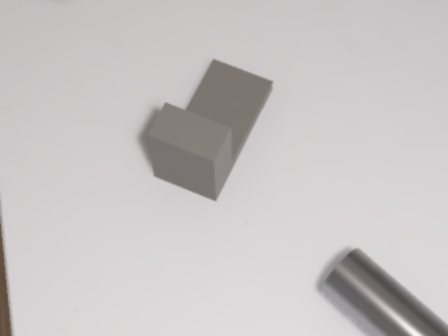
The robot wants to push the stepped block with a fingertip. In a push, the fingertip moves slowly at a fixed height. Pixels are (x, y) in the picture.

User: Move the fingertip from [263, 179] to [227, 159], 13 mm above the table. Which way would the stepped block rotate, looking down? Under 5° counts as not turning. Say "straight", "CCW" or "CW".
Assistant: straight
